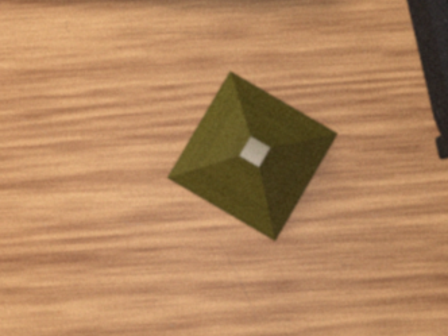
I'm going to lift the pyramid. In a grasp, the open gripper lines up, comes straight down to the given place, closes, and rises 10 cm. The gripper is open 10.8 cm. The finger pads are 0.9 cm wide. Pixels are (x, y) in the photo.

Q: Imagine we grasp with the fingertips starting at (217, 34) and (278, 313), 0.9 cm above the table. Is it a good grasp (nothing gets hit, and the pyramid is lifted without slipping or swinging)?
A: No.
